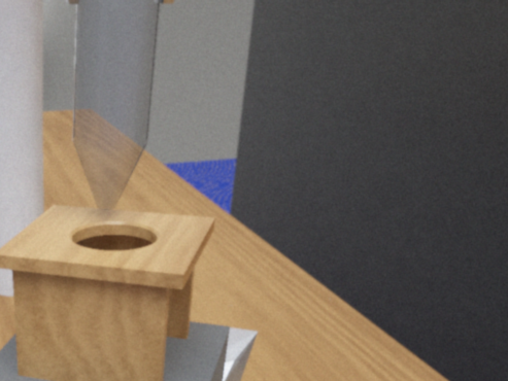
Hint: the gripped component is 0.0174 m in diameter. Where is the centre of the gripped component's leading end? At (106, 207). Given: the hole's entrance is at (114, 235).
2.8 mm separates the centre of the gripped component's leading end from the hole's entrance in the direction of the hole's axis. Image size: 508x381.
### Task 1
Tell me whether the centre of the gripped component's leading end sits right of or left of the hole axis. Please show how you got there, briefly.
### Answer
Tip at (106, 207), hole at (114, 235)
Gap along the axis ≈ 2.8 mm
Pushed straight in, it lands at (105, 218)
Its miss has a component of 8.6 px left
Scale that way ≈ 4.22 px/mm
Offset = 8.6 / 4.22 = 2.0 mm
Answer: Left
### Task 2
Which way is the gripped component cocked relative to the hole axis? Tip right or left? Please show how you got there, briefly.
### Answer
Tip at (106, 207)
30 mm back along its center line: (113, 72)
If it were straight, that would be at (108, 72)
The difference has a component of 5.4 px right
At about 4.56 px/mm, that's 5.4 / 4.56 = 1.2 mm
Its back end leans asin(1.2 / 30) = 2° that way, so its tip points left
Answer: Left
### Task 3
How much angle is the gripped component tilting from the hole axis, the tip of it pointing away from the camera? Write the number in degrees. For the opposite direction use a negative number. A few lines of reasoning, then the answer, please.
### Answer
If it were straight, the gripped component would be seen about 73° from end-on
It's seen about 73° from end-on
Its back end leans 73 - 73 = 0°
Answer: 0
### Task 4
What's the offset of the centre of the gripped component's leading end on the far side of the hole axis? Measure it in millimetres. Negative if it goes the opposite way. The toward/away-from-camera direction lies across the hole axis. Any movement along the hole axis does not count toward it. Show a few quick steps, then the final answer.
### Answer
Tip at (106, 207), hole at (114, 235)
Gap along the axis ≈ 2.8 mm
Pushed straight in, it lands at (105, 218)
Its miss has a component of 16.9 px farther from the camera
Scale that way ≈ 1.34 px/mm
Offset = 16.9 / 1.34 = 12.6 mm
Answer: 12.6
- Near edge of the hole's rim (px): (114, 249)
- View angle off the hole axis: 71°
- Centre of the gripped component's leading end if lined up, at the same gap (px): (114, 223)
